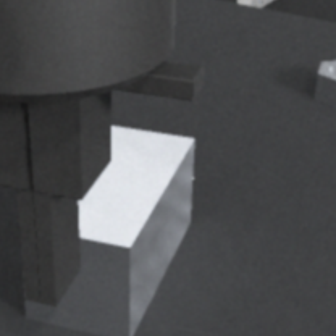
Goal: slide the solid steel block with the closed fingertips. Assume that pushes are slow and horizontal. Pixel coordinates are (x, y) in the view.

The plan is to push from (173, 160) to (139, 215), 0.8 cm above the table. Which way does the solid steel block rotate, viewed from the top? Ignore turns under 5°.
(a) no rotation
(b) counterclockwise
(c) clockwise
a
